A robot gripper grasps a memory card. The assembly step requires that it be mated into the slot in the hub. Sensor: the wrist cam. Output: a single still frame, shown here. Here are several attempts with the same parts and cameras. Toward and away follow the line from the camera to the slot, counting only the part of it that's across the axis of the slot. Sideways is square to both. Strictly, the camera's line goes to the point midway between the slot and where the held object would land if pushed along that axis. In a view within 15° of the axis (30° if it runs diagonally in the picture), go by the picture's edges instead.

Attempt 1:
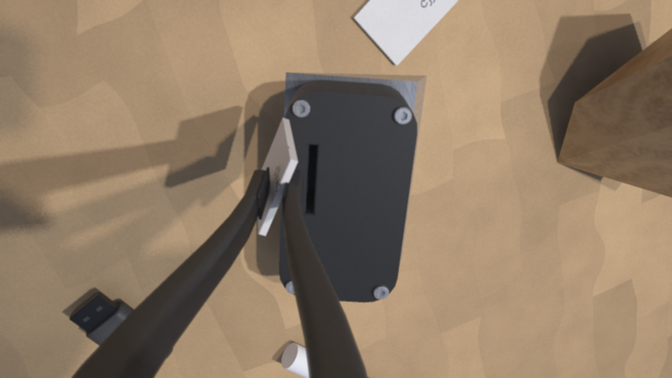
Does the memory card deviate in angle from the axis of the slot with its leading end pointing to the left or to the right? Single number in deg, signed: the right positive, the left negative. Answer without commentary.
-10
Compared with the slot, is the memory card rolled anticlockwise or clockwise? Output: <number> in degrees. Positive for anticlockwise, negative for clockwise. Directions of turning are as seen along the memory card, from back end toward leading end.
-19
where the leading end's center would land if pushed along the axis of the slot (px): [273, 149]
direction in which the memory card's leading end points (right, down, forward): [-0.15, -0.46, 0.87]

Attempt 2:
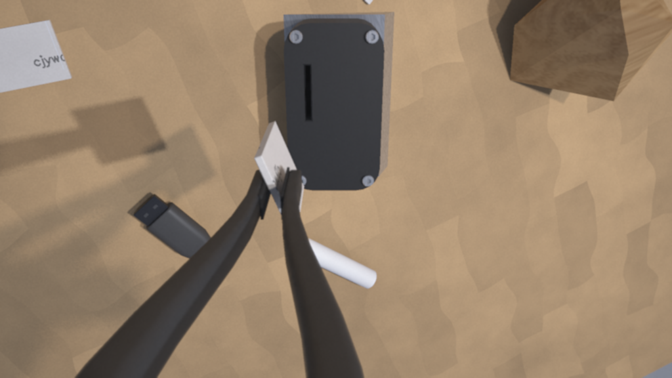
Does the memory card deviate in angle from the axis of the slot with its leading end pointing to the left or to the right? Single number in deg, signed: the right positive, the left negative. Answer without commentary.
0
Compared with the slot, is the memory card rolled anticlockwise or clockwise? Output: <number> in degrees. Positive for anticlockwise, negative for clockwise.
21
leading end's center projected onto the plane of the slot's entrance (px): [300, 103]
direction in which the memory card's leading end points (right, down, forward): [0.00, -0.40, 0.92]

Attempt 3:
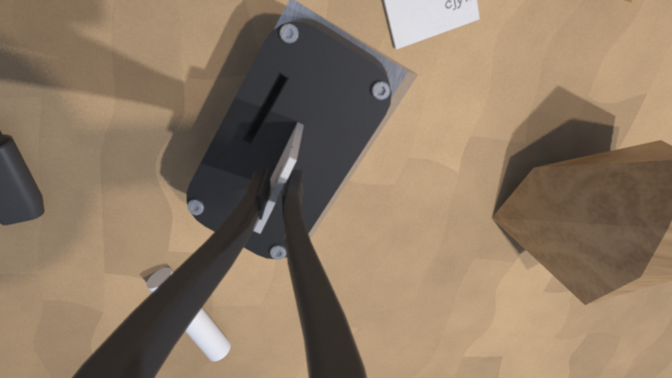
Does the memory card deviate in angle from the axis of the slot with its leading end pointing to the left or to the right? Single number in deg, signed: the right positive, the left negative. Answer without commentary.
-3
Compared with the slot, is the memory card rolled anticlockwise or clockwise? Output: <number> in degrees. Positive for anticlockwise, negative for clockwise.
4
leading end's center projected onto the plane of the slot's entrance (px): [285, 155]
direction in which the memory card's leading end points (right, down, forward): [0.00, -0.40, 0.92]

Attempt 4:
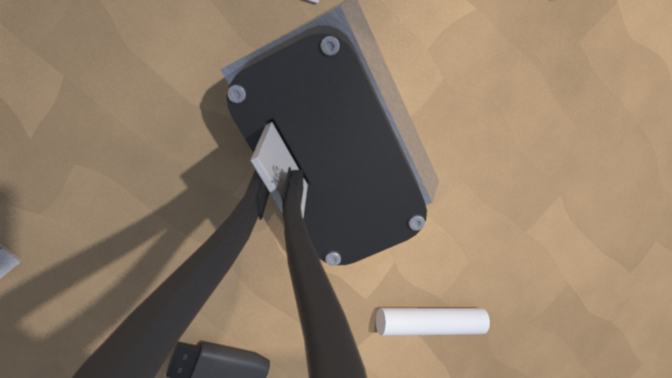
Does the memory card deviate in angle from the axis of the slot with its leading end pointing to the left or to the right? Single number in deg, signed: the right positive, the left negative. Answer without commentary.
0
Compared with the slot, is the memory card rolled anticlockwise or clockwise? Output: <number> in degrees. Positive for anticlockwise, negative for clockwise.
0
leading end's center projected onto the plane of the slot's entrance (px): [287, 154]
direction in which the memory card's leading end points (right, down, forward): [0.00, -0.40, 0.92]

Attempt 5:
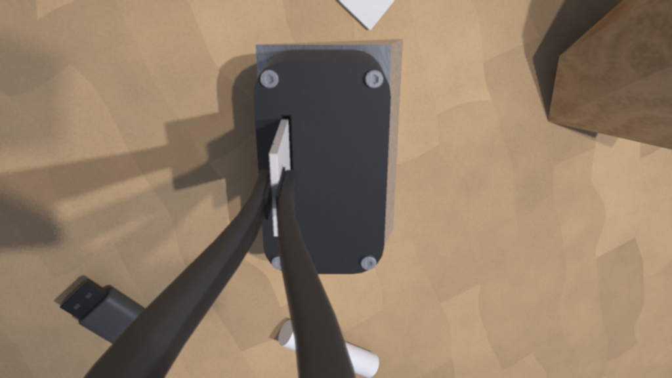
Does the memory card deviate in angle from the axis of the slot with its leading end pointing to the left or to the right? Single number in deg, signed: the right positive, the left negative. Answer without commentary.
0
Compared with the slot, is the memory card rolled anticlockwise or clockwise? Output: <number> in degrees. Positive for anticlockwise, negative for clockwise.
0
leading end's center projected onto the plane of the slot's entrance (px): [286, 153]
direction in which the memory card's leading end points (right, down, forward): [0.00, -0.40, 0.92]

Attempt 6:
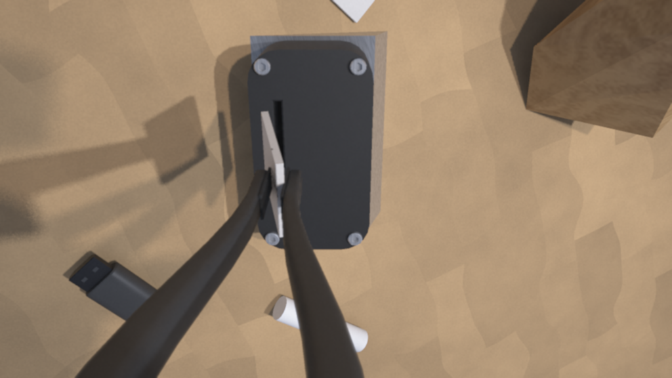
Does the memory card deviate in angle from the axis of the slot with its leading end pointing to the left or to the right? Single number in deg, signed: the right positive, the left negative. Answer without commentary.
-16
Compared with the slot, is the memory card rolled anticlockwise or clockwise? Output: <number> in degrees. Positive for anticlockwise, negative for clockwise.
0
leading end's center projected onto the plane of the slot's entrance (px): [273, 128]
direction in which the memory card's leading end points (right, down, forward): [-0.23, -0.55, 0.80]

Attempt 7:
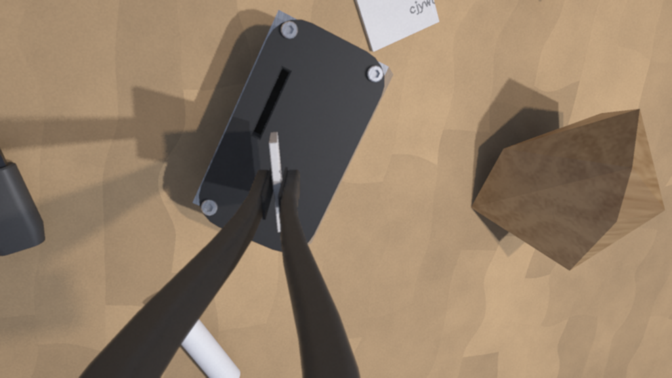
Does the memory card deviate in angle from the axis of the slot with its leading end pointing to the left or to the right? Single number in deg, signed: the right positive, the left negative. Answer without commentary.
0
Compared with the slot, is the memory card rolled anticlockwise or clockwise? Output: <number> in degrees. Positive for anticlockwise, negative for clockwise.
30
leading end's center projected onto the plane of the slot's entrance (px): [277, 163]
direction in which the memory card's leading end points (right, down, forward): [-0.11, -0.20, 0.97]
